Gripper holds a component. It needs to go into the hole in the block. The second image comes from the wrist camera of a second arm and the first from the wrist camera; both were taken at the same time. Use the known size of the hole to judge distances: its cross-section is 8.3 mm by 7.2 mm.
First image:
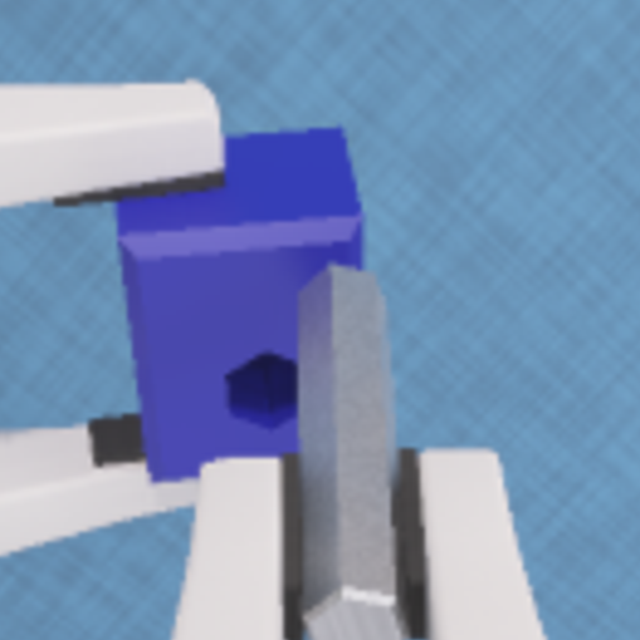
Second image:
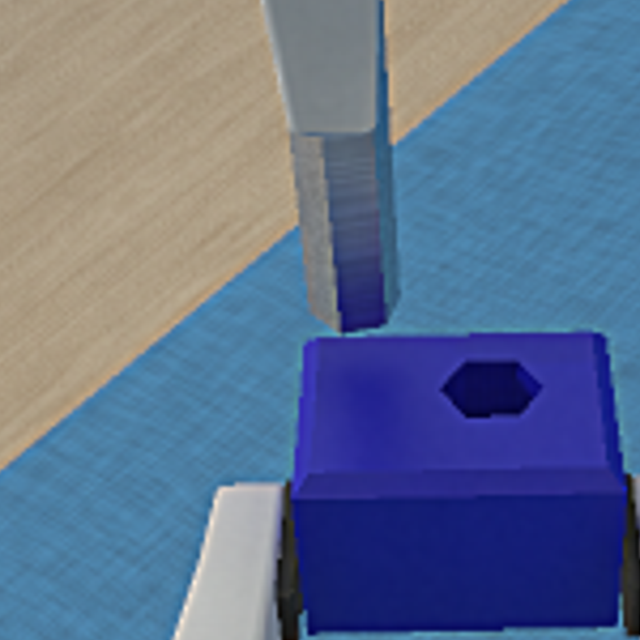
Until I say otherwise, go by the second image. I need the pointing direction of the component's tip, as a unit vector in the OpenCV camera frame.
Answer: [0.01, 0.64, 0.77]

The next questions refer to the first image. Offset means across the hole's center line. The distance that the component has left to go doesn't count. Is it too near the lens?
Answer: Yes

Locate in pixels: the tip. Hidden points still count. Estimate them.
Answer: [342, 299]

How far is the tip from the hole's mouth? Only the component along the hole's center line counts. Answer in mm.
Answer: 3 mm

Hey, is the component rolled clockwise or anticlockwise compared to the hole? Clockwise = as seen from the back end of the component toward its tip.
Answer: anticlockwise

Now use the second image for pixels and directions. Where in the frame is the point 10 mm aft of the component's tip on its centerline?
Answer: [346, 206]

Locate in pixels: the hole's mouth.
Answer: [491, 388]

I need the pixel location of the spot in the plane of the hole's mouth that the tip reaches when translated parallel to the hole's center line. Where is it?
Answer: [358, 343]

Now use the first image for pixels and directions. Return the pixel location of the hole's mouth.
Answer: [269, 391]

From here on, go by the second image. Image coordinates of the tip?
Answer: [355, 308]

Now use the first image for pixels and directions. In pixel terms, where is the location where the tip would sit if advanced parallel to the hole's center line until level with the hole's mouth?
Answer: [338, 276]

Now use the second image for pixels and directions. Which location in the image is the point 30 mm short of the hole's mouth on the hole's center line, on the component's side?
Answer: [490, 28]

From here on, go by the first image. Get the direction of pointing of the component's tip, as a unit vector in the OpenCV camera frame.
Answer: [-0.04, -0.68, 0.73]

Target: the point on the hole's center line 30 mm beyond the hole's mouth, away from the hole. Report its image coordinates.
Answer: [304, 630]

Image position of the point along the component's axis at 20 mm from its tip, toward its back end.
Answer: [348, 452]
